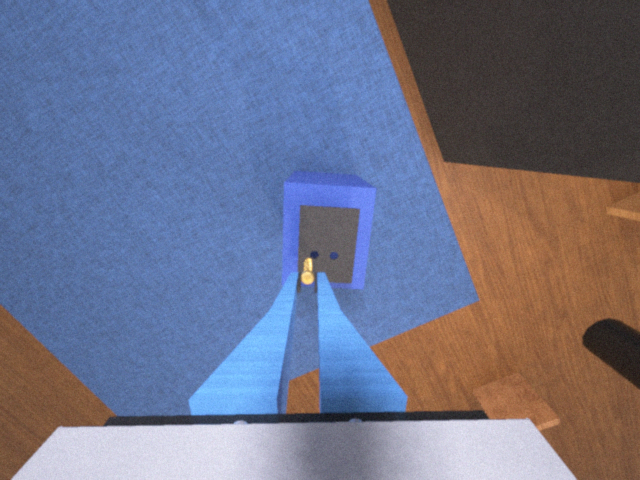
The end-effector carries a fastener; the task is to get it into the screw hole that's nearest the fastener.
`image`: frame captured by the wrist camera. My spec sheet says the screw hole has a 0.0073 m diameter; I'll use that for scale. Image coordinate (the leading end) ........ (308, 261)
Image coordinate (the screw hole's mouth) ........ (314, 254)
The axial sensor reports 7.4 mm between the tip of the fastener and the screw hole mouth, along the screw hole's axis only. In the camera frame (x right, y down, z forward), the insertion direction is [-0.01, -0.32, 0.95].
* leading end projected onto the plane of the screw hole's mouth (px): (308, 257)

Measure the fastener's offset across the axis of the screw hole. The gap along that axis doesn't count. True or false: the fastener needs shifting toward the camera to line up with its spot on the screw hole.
True

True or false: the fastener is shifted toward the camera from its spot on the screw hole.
False
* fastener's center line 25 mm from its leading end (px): (307, 275)
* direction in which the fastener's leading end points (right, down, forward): [-0.02, -0.33, 0.94]
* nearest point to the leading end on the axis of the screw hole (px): (314, 258)
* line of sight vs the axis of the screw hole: 22°
